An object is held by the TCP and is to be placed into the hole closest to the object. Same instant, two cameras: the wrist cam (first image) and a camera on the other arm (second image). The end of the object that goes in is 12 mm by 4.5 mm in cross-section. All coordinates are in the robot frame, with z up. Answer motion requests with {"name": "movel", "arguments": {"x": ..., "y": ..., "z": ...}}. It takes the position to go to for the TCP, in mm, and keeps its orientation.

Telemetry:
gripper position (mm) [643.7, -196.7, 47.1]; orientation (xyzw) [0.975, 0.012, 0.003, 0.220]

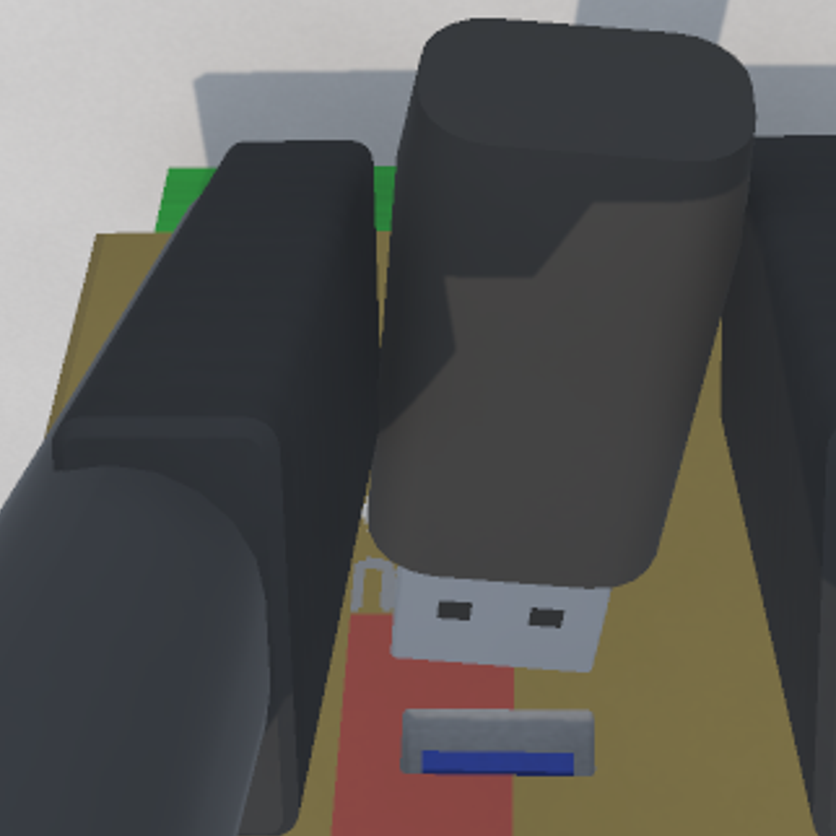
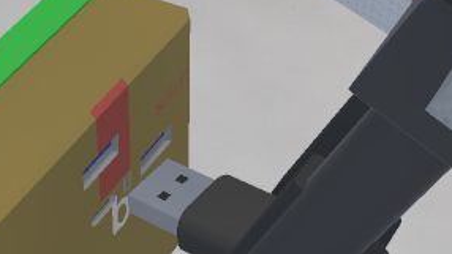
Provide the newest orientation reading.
[0.975, 0.012, 0.003, 0.220]
